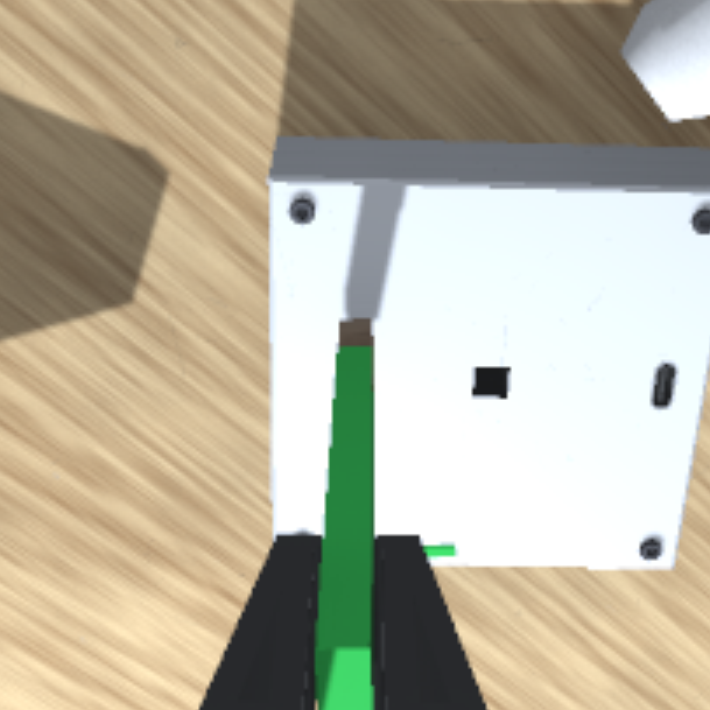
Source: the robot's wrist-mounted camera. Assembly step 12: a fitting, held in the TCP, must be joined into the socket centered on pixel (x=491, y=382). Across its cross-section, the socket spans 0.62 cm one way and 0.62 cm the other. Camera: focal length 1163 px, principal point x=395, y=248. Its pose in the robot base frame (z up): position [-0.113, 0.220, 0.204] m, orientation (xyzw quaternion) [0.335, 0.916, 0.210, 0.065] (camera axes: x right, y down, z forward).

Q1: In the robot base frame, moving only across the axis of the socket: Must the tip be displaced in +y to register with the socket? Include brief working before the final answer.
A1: Move right ≈ 22.1 mm, along [-0.82, 0.57, 0.00]
Move away from the camera ≈ 13.5 mm, along [0.57, 0.82, 0.00]
y: 22.1 × 0.57 + 13.5 × 0.82 = 23.7 mm
So: Yes

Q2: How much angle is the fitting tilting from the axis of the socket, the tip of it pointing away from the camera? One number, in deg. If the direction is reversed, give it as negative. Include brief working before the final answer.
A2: If it were straight, the fitting would be seen about 30° from end-on
It's seen about 23° from end-on
Its rear end leans 30 - 23 = 7° toward the camera, so its tip points away from the camera
So: 7

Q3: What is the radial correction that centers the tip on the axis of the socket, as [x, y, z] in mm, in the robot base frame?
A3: [-10.3, 23.7, 0.0]

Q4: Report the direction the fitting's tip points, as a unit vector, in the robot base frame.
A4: [0.07, 0.09, -0.99]

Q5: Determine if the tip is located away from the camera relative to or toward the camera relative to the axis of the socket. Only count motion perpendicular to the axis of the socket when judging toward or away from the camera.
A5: Toward

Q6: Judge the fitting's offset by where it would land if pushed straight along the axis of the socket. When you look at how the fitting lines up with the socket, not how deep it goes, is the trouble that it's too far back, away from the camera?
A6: No

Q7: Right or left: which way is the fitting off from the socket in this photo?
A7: It's off to the left.

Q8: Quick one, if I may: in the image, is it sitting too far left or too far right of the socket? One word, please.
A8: left

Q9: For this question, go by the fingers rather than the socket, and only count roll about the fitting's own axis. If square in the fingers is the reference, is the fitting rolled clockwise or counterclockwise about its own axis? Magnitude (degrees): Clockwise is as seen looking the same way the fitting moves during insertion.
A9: Hard to tell from this view: somewhere between 4° clockwise and 27° counterclockwise. A closer look or another angle would help.
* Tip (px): x=357, y=333
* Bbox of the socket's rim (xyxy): [472, 366, 510, 398]
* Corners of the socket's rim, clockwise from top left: x=474, y=366, x=510, y=367, x=507, y=398, x=472, y=397
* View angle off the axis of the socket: 32°
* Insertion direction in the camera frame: [-0.02, -0.43, 0.90]
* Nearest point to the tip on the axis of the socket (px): x=492, y=390
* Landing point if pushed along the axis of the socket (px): x=357, y=325
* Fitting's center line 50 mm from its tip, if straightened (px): x=353, y=525
